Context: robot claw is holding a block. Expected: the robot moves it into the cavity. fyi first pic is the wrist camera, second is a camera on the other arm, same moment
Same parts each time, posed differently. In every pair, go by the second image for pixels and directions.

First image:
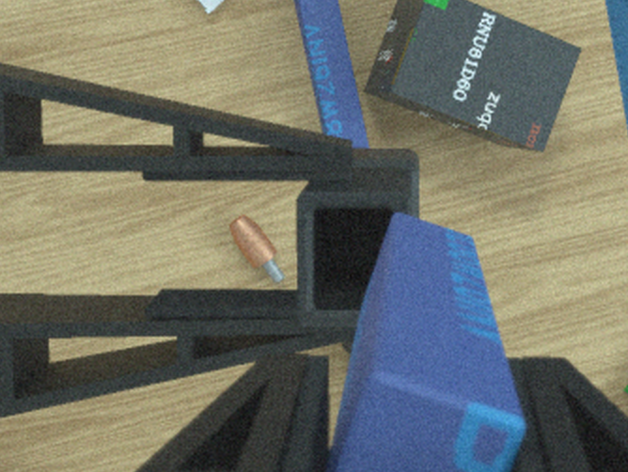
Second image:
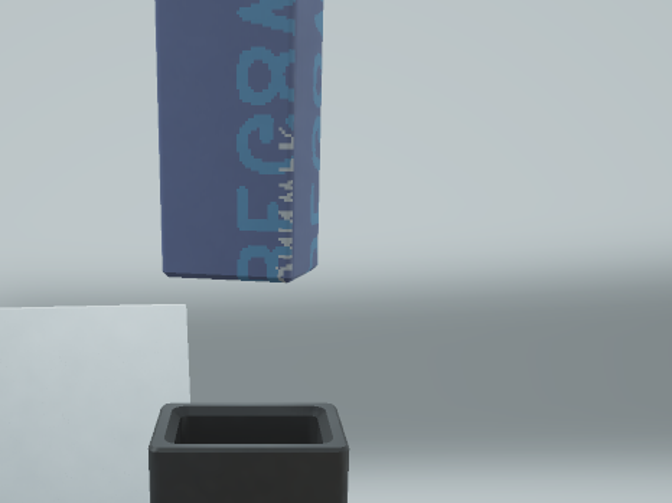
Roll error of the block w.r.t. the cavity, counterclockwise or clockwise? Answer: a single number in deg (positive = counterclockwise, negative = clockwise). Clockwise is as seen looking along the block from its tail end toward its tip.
-18
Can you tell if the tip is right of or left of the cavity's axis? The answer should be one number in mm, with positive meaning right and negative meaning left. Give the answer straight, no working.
-0.8
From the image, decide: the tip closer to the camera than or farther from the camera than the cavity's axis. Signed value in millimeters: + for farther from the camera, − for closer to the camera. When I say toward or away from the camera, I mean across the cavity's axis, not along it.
10.3
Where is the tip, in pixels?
(241, 273)

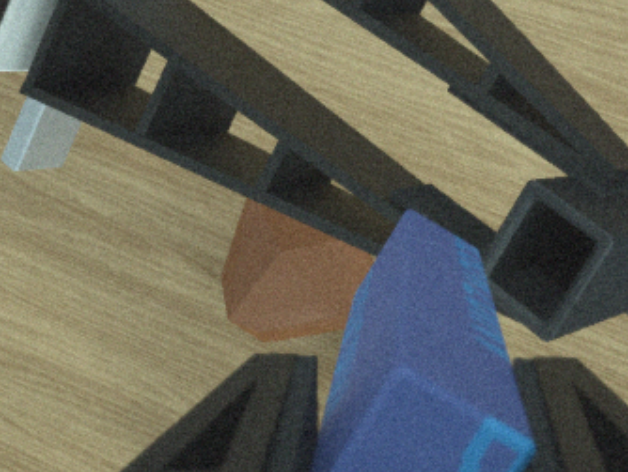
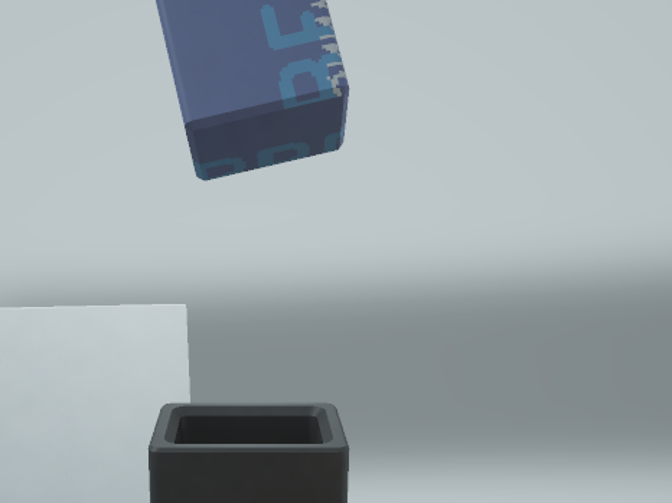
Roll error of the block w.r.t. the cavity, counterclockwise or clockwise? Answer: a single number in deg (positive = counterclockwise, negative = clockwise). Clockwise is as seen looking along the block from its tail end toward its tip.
0
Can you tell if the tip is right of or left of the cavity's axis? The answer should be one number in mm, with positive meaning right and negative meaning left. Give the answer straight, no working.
2.2
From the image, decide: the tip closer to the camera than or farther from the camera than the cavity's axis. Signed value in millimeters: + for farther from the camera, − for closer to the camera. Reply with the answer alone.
-4.9
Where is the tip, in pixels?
(269, 140)

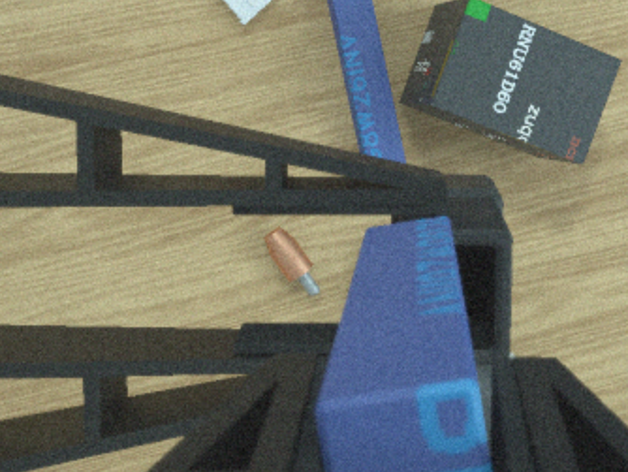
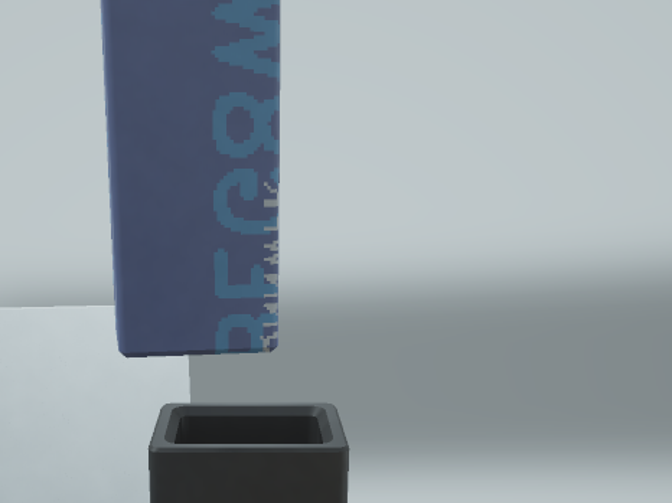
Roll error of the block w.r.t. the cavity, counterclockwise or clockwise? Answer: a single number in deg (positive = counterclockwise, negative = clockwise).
9
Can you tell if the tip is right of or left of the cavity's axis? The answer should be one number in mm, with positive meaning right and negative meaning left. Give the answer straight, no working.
-6.1
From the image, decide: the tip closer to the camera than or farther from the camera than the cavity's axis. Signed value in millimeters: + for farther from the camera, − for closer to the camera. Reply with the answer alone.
-6.0
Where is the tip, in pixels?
(193, 343)

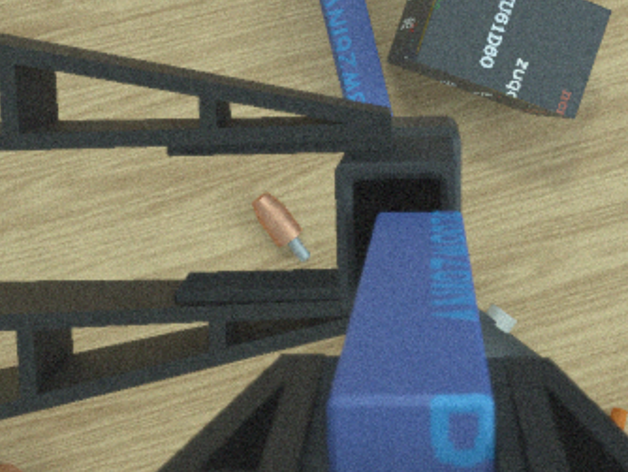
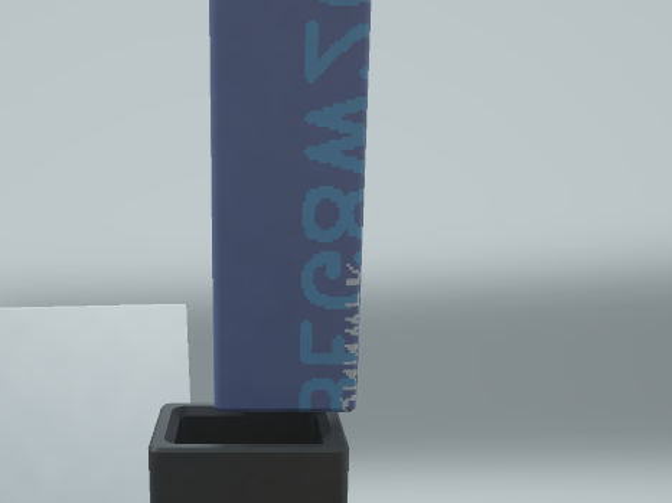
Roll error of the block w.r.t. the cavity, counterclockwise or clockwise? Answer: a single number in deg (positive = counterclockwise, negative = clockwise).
0
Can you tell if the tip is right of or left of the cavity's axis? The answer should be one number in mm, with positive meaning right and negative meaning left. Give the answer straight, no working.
4.1
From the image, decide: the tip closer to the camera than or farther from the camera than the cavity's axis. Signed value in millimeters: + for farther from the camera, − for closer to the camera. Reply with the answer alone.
3.5
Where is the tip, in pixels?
(283, 399)

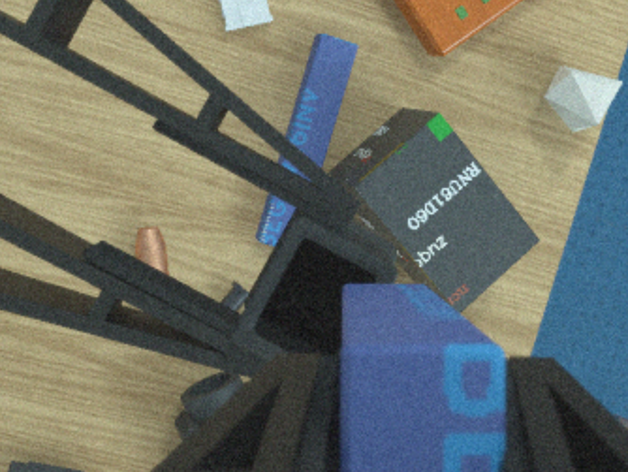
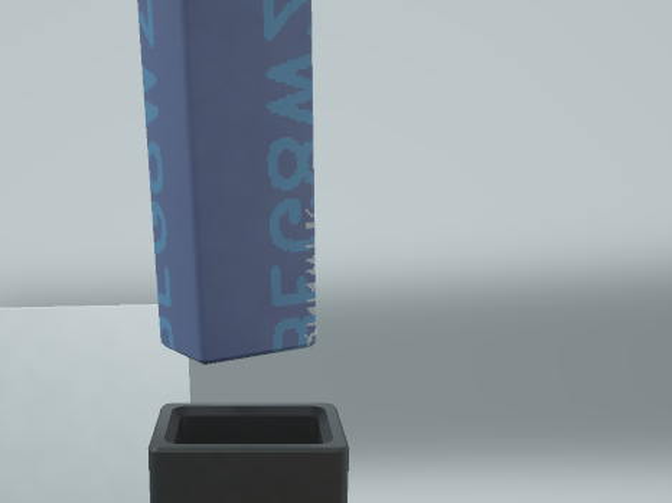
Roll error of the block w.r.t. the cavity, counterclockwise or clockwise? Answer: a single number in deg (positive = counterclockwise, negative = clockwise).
29
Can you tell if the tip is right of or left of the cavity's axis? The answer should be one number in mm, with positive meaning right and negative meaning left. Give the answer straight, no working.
-1.3
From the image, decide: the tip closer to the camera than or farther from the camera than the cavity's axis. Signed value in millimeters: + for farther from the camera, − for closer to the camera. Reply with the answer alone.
11.3
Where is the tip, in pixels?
(237, 346)

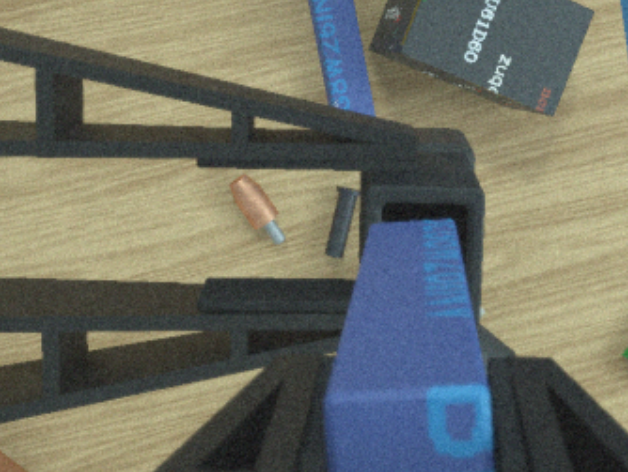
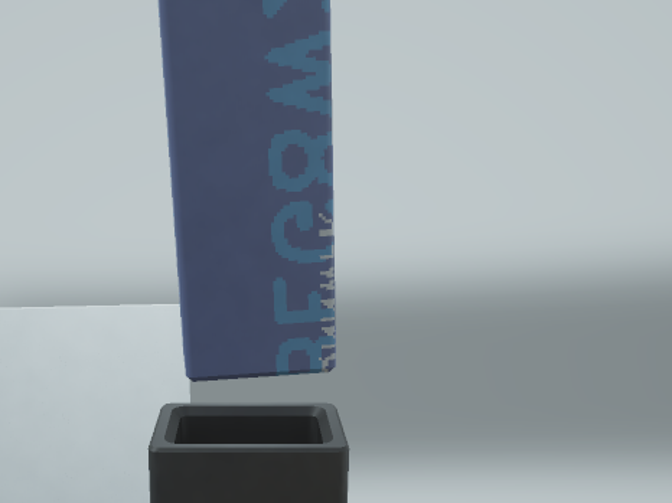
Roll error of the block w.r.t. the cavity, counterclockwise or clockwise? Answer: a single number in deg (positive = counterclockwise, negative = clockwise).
5
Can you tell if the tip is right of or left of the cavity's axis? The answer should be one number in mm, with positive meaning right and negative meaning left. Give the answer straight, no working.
0.9
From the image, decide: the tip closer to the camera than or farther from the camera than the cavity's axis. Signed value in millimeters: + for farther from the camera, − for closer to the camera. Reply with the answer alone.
-1.4
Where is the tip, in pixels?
(256, 363)
